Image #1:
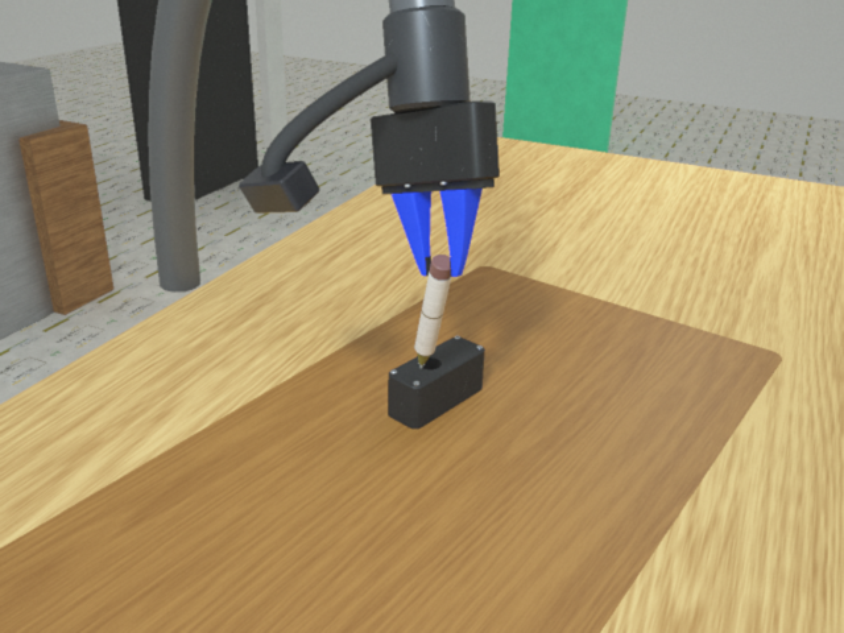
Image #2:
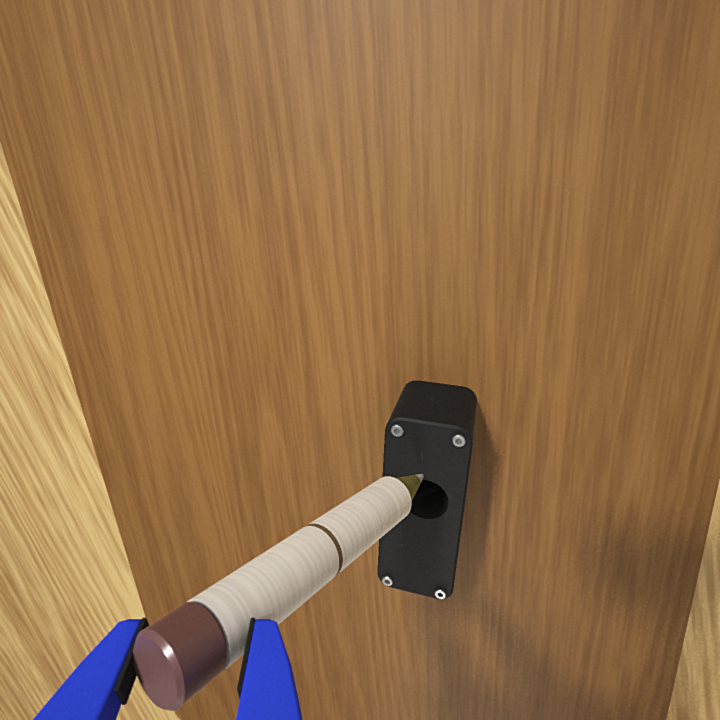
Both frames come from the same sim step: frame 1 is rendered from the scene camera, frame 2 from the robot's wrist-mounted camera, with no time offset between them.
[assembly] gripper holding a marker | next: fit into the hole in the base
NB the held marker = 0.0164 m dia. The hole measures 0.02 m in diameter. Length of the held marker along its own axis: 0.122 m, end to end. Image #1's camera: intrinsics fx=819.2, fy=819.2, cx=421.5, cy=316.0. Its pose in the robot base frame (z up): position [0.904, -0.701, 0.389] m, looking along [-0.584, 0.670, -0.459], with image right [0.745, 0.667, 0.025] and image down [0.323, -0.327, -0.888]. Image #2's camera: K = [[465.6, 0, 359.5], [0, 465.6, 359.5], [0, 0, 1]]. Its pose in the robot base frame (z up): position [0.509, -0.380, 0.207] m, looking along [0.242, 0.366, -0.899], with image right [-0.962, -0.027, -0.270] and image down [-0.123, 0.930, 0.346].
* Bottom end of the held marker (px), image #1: [420, 367]
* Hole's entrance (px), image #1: [429, 363]
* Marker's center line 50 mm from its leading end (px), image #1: [429, 327]
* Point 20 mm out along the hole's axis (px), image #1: [430, 342]
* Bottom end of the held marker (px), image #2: [421, 475]
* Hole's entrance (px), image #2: [425, 499]
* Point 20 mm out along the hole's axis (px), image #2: [417, 531]
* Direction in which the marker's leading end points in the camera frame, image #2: [0.54, -0.11, 0.83]
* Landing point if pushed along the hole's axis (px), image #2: [422, 472]
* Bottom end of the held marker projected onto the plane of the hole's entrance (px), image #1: [420, 370]
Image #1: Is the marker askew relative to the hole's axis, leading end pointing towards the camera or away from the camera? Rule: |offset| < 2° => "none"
Away
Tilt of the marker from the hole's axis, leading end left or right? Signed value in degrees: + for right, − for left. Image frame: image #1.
-7
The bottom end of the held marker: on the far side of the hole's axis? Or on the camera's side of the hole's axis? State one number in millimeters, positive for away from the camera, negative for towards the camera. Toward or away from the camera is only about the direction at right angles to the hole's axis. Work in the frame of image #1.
-11.6
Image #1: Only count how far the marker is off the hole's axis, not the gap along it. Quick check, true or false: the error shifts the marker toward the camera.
True
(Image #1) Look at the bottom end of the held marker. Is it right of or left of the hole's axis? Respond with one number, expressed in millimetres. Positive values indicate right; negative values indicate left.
-7.4
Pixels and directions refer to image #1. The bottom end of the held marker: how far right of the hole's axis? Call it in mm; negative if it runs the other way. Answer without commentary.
-7.4
